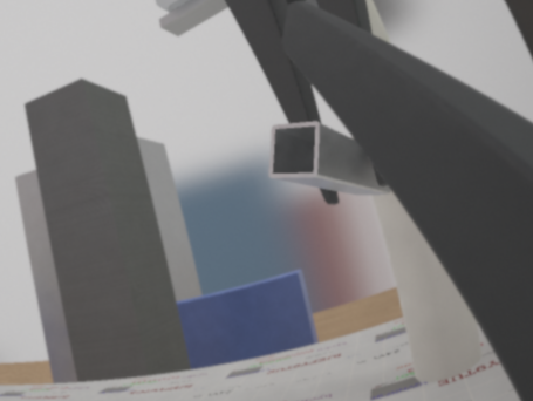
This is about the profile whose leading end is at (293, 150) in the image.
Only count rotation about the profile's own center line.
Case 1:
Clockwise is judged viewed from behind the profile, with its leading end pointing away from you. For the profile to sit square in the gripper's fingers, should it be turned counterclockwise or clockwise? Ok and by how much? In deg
Clockwise, 18°

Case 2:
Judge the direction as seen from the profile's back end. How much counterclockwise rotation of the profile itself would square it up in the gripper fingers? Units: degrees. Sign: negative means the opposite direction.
-18

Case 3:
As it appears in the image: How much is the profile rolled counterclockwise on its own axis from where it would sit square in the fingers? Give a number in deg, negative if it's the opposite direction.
-18

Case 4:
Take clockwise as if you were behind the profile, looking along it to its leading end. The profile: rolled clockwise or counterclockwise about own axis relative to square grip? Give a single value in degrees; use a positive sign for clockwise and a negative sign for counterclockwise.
-18
